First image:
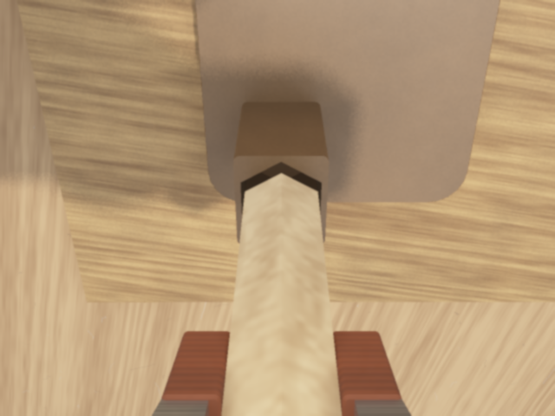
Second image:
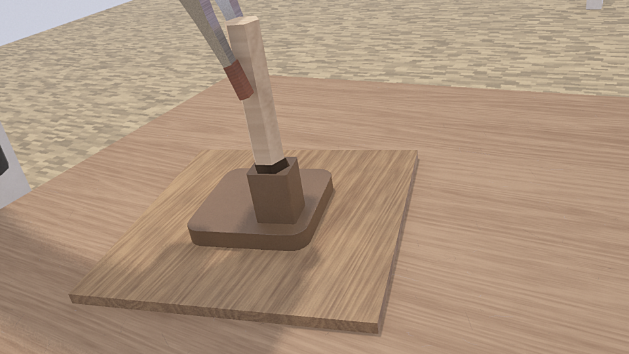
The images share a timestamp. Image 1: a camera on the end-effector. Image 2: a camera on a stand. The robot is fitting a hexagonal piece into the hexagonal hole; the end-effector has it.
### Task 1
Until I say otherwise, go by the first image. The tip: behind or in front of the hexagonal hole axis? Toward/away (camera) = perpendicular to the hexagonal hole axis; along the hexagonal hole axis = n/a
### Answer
In front
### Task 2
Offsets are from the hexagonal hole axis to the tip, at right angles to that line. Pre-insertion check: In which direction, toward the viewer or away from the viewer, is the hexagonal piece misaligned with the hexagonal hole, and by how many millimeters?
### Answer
Toward the viewer, 1.3 mm
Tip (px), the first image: [281, 209]
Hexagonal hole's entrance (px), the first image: [281, 202]
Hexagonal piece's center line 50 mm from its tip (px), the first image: [281, 346]
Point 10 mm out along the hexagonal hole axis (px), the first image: [281, 222]
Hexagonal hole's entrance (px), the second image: [272, 165]
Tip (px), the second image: [268, 158]
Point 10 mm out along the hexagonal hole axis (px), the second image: [269, 152]
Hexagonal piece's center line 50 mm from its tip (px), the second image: [254, 87]
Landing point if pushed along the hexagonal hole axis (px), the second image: [270, 165]
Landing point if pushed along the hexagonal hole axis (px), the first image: [281, 198]
